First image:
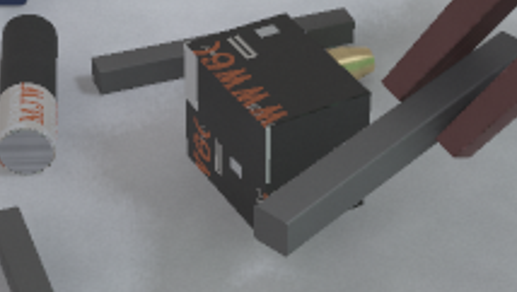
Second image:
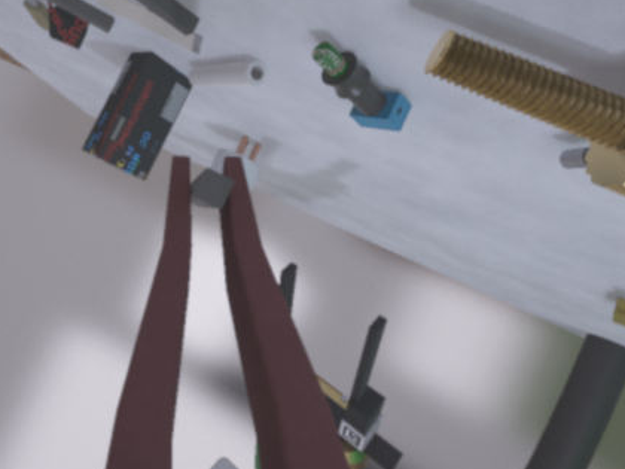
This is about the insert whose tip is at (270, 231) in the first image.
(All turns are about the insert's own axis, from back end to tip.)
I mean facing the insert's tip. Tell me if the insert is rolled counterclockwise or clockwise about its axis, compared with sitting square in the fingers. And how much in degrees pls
counterclockwise, 25.6 degrees
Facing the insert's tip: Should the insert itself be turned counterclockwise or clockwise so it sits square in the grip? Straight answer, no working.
clockwise
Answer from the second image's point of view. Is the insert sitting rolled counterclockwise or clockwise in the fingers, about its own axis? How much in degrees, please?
clockwise, 25.6 degrees
